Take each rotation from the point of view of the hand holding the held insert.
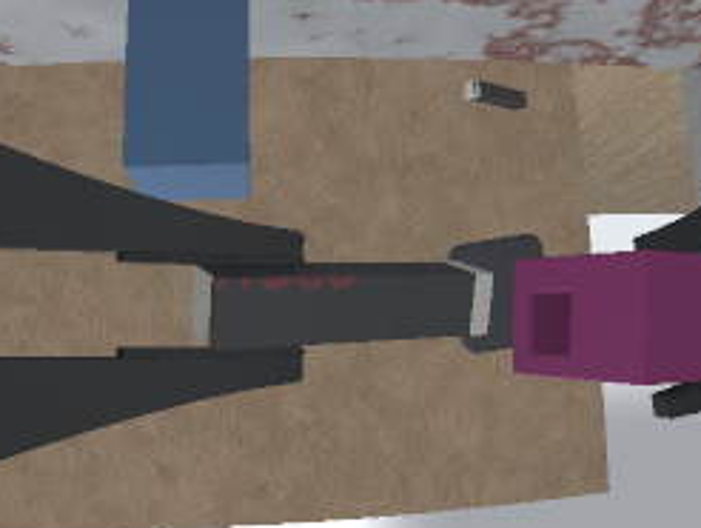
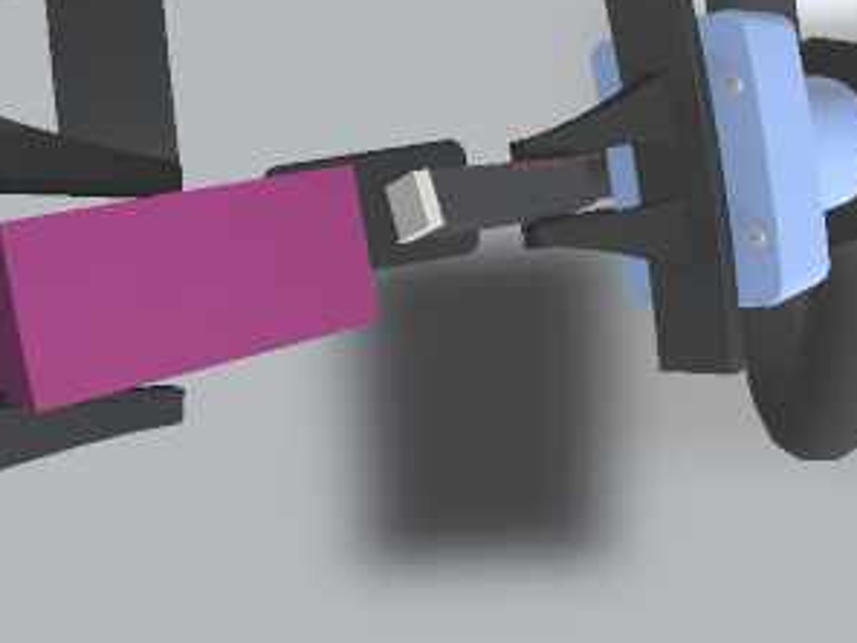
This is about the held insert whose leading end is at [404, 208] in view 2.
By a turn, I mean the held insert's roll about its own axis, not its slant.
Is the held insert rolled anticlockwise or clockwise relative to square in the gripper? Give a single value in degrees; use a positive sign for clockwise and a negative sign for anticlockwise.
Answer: 13

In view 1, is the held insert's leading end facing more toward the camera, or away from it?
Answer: Away

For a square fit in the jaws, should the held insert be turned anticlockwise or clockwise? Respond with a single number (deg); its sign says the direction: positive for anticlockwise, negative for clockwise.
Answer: 13
